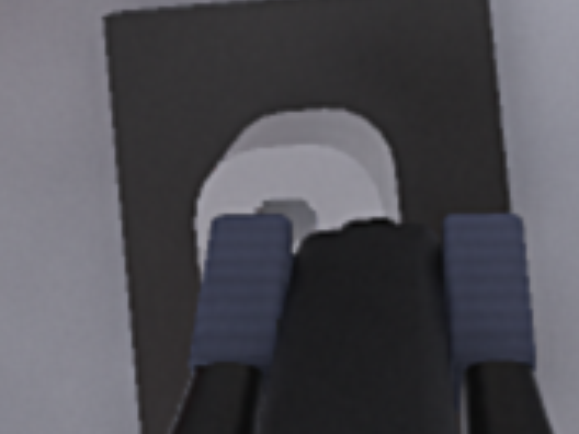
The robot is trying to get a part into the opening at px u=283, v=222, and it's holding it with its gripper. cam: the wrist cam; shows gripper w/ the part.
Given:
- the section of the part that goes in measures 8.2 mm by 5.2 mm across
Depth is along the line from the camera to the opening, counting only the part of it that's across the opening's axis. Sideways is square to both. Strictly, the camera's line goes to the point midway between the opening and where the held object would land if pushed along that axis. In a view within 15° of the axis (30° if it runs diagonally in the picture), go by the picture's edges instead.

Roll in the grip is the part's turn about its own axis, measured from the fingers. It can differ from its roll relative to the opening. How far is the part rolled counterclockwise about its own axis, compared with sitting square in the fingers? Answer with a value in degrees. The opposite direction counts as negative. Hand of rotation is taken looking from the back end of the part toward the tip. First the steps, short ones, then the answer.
Across its tip, its midline runs from x=337, y=241 to x=401, y=235
Square in the fingers, that would run from x=337, y=238 to x=402, y=238
So it's rolled about 5° counterclockwise
Answer: +5
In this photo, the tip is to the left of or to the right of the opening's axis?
right
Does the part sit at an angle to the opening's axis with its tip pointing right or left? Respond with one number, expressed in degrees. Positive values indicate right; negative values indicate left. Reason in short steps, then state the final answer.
Tip at x=369, y=238
30 mm back along its center line: x=360, y=378
If it were straight, that would be at x=330, y=376
The difference has a component of 29.0 px right
At about 11.09 px/mm, that's 29.0 / 11.09 = 2.6 mm
Its back end leans asin(2.6 / 30) = 5° that way, so its tip points left
Answer: -5
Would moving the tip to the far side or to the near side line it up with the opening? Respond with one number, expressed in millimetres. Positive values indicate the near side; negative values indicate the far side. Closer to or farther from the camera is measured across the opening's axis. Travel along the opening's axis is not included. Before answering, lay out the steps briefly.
Tip at x=369, y=238, opening at x=283, y=222
Gap along the axis ≈ 18.8 mm
Pushed straight in, it lands at x=386, y=181
Its miss has a component of 78.3 px to the near side
Scale that way ≈ 7.37 px/mm
Offset = 78.3 / 7.37 = 10.6 mm
Answer: -10.6
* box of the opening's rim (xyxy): [252, 199, 315, 244]
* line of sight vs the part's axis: 23°
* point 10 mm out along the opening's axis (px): x=268, y=253
